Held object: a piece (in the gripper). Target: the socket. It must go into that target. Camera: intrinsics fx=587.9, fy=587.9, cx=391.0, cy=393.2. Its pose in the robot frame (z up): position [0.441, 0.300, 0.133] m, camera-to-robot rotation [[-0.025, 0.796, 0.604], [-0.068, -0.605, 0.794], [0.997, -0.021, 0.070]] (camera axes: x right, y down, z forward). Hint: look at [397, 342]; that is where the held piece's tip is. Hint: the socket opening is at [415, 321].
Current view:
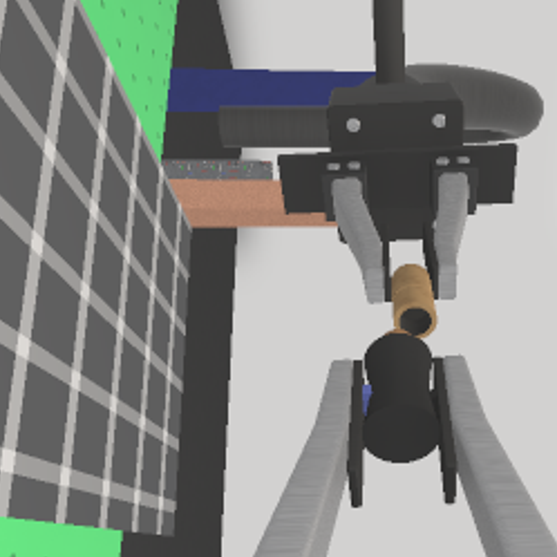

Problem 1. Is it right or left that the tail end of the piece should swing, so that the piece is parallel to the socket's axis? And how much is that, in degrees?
1.2 degrees right
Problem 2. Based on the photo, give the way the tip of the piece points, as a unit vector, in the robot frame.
[-0.04, 1.00, 0.05]
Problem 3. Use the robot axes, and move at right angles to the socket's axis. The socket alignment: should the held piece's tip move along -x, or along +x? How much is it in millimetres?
0.6 mm +x
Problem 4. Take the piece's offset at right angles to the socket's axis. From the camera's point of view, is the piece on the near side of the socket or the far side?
The near side.
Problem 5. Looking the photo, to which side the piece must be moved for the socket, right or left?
Right
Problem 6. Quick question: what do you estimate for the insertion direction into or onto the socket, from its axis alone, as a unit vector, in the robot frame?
[0.00, 1.00, 0.04]
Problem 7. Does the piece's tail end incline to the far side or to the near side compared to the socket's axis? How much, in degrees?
1.9 degrees to the far side
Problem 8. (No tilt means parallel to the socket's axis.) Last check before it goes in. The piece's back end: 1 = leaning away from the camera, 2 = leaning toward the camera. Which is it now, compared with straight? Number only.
1
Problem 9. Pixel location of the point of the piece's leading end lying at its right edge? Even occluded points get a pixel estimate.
[413, 340]
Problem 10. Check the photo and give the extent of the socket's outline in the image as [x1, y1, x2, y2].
[399, 307, 431, 335]
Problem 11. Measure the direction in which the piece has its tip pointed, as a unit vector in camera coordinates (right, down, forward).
[-0.01, -0.63, 0.77]
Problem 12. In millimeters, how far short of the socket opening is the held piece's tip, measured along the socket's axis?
11.2 mm
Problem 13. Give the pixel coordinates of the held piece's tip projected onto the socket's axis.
[418, 344]
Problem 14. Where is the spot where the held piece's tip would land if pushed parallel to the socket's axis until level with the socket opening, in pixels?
[395, 319]
